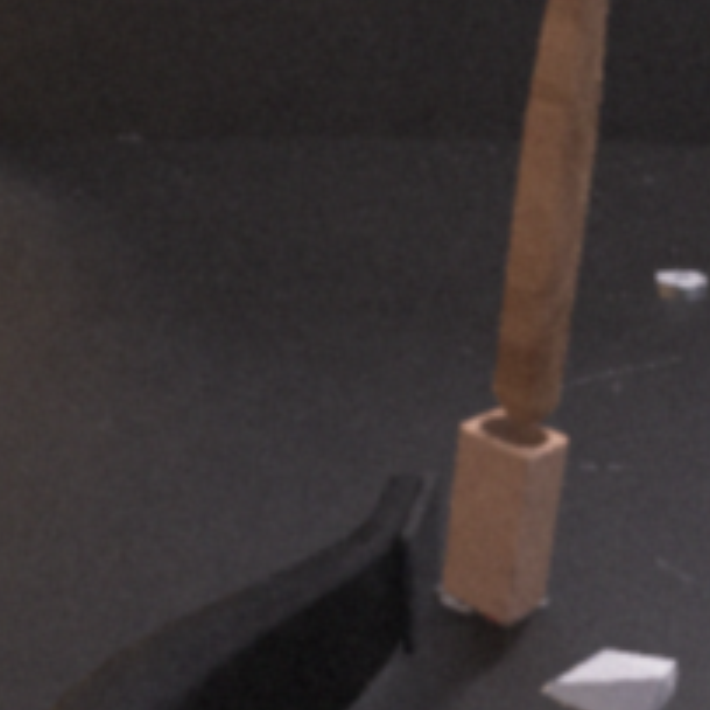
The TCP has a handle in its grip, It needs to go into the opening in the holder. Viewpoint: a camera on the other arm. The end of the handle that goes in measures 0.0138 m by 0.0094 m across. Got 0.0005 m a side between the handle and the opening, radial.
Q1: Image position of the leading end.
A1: (523,414)
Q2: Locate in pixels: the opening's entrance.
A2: (514,431)
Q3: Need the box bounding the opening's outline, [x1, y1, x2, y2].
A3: [478, 416, 549, 448]
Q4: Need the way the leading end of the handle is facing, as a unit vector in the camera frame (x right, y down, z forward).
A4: [-0.13, 0.91, 0.40]
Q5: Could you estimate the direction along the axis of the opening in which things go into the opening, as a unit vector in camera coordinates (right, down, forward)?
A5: [-0.14, 0.91, 0.39]
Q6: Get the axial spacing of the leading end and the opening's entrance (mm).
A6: 1.7
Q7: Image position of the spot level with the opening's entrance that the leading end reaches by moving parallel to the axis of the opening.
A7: (522,422)
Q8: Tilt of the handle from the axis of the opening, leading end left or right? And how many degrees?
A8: 0°
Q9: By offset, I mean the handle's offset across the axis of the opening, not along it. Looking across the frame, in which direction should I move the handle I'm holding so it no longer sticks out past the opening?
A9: To the left.
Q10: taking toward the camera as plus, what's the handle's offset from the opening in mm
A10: -4.8 mm
